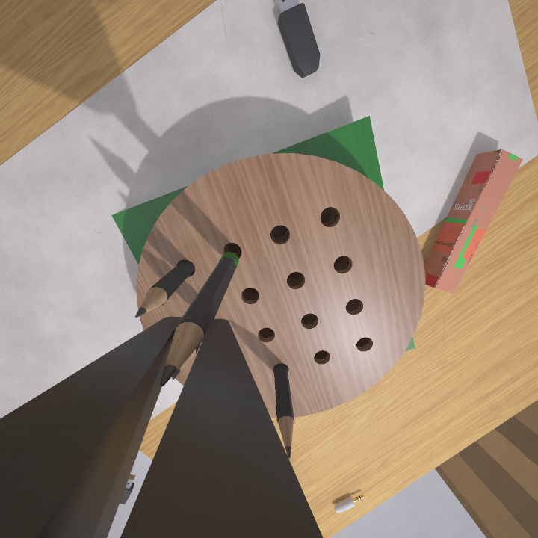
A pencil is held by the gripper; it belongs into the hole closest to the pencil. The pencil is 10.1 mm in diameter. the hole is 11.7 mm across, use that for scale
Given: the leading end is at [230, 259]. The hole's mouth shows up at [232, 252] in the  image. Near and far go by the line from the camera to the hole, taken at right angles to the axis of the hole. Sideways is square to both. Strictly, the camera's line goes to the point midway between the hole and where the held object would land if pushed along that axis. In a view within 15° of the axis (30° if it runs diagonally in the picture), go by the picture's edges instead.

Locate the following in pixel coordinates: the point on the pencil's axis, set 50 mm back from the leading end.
[208, 300]
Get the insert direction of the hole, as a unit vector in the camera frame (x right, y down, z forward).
[-0.02, -0.30, 0.95]
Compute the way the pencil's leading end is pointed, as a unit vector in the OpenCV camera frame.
[0.02, -0.35, 0.94]
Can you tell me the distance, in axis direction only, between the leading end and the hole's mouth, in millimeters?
7.4 mm
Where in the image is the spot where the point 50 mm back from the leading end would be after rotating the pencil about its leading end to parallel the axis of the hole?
[212, 294]
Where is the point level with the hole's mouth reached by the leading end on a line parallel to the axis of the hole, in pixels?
[231, 256]
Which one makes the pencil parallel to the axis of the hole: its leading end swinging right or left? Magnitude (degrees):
left, 1°
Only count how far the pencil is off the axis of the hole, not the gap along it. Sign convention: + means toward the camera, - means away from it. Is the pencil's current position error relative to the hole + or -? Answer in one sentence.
The error is -.
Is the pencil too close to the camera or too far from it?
Too far
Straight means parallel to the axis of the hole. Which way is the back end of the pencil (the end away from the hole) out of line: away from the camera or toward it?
Away from the camera
